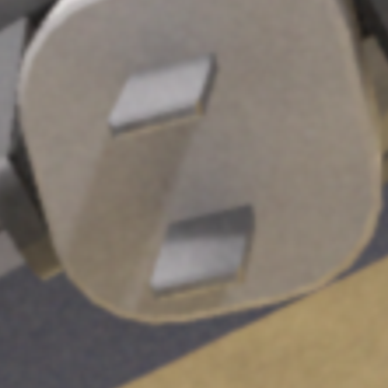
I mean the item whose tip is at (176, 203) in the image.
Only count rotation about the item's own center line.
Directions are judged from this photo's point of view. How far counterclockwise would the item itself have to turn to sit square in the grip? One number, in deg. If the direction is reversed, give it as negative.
+14.0

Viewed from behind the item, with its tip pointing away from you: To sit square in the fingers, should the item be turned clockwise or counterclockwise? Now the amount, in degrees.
14.0 degrees clockwise

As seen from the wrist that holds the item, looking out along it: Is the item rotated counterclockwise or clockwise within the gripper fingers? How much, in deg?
14.0 degrees counterclockwise
